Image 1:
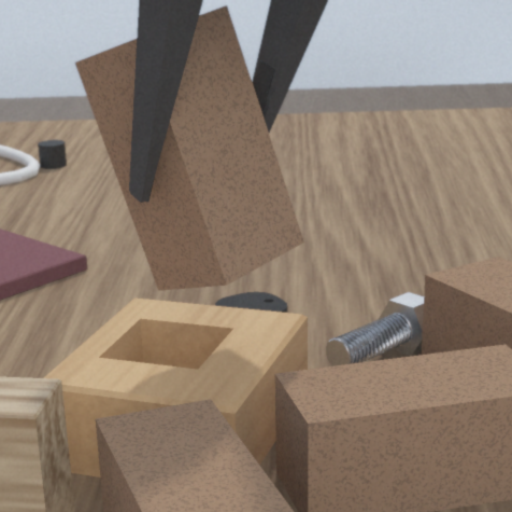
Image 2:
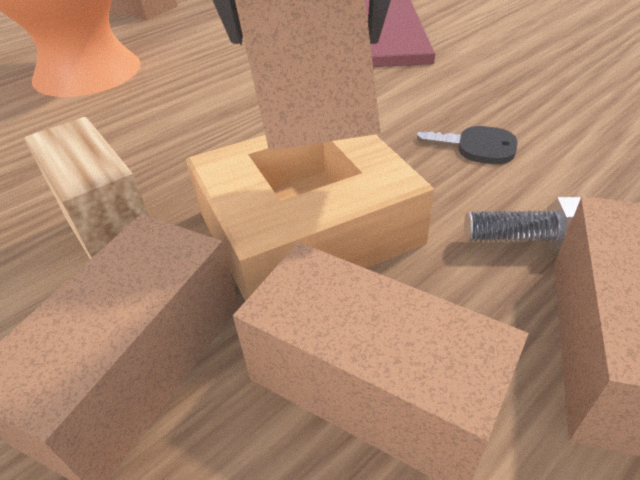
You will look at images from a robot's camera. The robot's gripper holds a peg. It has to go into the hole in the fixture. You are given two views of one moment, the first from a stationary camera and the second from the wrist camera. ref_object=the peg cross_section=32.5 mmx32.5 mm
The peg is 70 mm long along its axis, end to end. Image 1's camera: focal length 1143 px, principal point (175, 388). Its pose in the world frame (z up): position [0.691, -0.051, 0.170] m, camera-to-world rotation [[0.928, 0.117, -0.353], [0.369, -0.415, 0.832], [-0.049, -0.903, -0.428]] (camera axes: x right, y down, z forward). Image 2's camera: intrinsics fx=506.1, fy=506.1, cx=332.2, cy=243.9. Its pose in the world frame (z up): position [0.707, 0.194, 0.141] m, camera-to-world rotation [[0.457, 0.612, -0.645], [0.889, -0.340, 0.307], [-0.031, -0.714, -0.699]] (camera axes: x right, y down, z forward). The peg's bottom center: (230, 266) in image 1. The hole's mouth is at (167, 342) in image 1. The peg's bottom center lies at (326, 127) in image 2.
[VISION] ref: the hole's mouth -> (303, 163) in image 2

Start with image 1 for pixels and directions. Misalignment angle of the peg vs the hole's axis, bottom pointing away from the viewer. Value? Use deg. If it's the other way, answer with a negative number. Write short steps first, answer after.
If it were straight, the peg would be seen about 71° from end-on
It's seen about 79° from end-on
Its back end leans 79 - 71 = 8° away from the viewer, so its bottom points toward the viewer
Answer: -8

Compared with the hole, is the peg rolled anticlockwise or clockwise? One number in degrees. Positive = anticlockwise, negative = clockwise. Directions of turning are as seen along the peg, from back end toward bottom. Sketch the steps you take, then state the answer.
Across its bottom, its midline runs from (191, 288) to (267, 246)
Matched to the hole, that would run from (211, 284) to (247, 250)
So it's rolled about 27° clockwise
Answer: -27

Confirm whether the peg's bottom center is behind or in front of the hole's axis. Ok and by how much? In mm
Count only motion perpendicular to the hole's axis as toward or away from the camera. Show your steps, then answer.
Image 1: bottom at (230, 266), hole at (167, 342)
Image 2: bottom at (326, 127), hole at (303, 163)
Let g be the gap along the axis, d the offset away from image 1's camera, and s the offset to the right in image 1
s ≈ 20.3 mm
In image 1 it looks 21.4 mm out along the axis: 0.92 g + 0.39 d - 0.01 s = 21.4
In image 2 it looks 8.1 mm across the axis (right is positive): 0.73 d + 0.69 s = 8.1
Solving: g = 26.9 mm, d = -8.1 mm
Answer: In front, 8.1 mm

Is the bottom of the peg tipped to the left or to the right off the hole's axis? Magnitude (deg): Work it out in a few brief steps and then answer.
Bottom at (230, 266)
30 mm back along its center line: (197, 170)
If it were straight, that would be at (227, 167)
The difference has a component of 30.1 px to the left
At about 3.46 px/mm, that's 30.1 / 3.46 = 8.7 mm
Its back end leans asin(8.7 / 30) = 17° that way, so its bottom points to the right
Answer: Right, 17 degrees
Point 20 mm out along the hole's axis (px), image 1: (164, 282)
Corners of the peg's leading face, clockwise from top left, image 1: (158, 290), (233, 250), (304, 242), (226, 285)
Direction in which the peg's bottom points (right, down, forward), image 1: [0.34, 0.90, 0.28]
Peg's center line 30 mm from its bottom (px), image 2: (309, 25)
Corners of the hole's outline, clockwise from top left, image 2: (247, 154), (323, 131), (362, 173), (280, 201)
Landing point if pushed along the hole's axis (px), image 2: (329, 194)
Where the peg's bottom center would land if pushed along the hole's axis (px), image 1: (233, 349)

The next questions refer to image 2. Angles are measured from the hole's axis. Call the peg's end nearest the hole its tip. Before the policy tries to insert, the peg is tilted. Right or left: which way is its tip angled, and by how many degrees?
Right, 6 degrees

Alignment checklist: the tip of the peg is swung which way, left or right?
right
